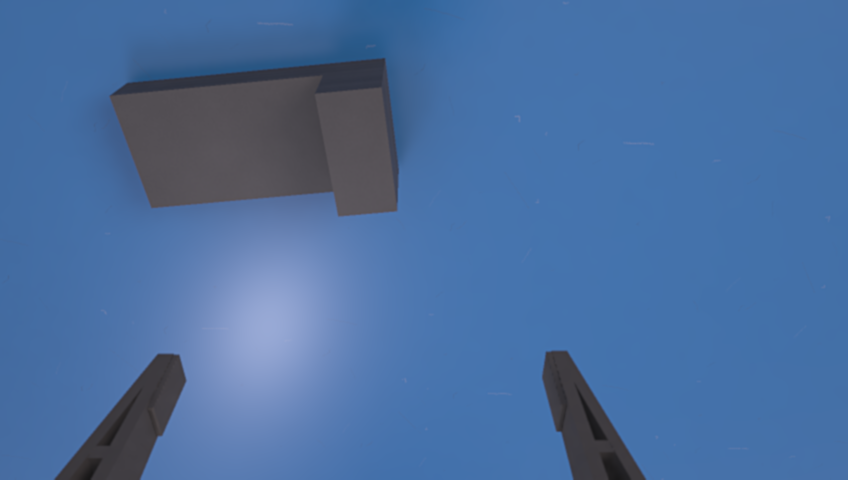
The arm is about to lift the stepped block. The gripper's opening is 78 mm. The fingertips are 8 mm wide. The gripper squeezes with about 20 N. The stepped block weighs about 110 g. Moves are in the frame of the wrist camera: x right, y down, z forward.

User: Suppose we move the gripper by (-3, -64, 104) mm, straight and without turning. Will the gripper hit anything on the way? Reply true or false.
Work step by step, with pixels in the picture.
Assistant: Path of the gripper's tip: (364, 365) to (384, 146)
Height above the table: 153 mm to 31 mm
Nothing is in the way.
Answer: false

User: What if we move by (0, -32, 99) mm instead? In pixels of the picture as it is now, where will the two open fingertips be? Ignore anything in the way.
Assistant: (288, 228) and (491, 227)

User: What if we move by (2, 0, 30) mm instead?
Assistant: (235, 342) and (526, 340)

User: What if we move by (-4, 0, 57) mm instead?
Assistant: (245, 327) and (494, 326)

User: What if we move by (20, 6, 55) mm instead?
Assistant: (321, 349) and (572, 347)

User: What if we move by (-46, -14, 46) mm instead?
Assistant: (91, 287) and (358, 285)
